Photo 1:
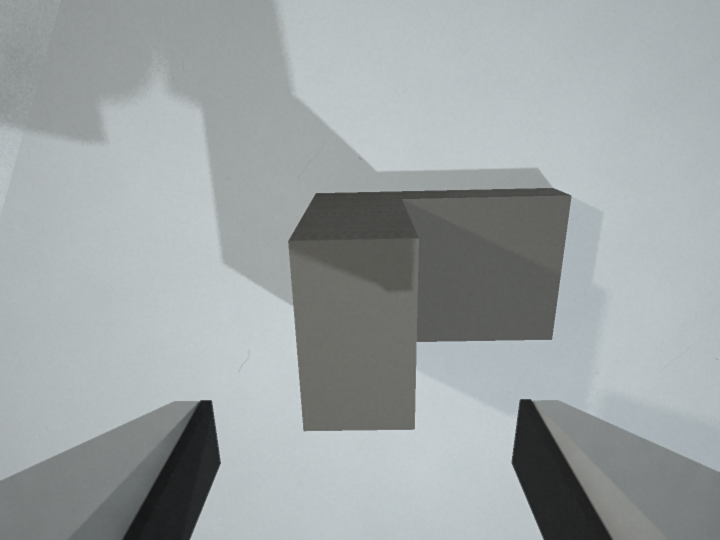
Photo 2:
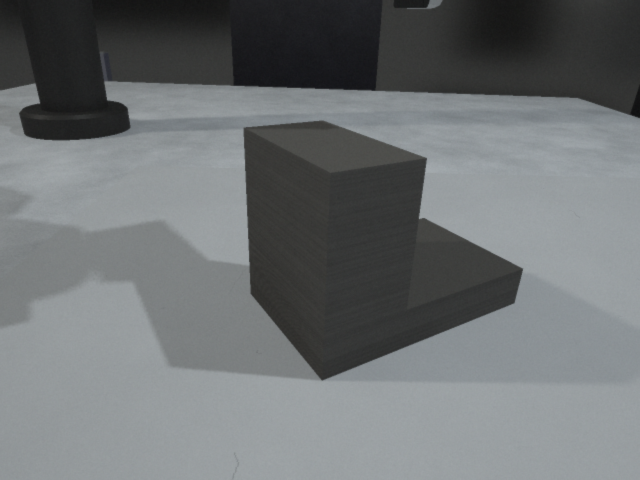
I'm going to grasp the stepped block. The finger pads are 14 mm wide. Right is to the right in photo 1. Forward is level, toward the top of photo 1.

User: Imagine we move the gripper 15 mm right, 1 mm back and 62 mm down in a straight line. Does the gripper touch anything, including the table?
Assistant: Yes
